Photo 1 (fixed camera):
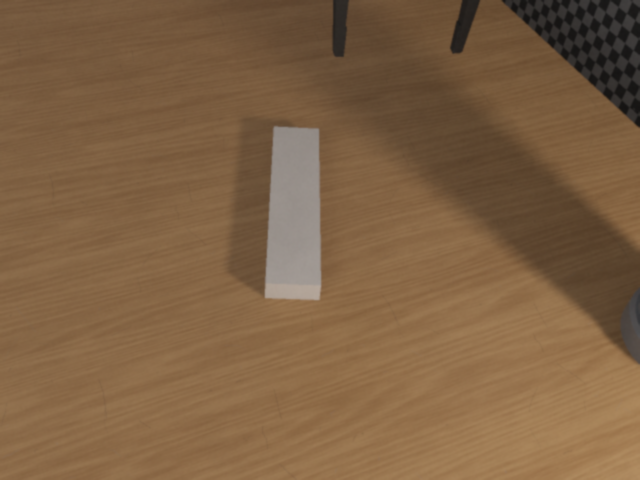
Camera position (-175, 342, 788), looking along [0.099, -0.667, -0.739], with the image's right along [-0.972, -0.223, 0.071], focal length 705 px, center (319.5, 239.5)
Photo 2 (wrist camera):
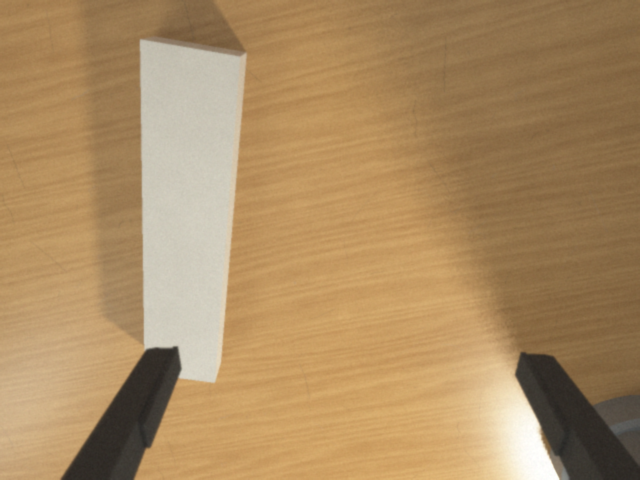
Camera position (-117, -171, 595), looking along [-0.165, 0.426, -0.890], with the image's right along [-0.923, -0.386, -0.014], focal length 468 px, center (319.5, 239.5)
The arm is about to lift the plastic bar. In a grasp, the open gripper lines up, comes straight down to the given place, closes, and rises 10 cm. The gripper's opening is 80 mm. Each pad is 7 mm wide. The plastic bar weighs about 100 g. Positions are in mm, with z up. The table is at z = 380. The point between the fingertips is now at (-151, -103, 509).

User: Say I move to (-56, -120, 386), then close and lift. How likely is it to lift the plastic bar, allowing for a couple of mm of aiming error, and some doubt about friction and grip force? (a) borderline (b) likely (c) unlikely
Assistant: a
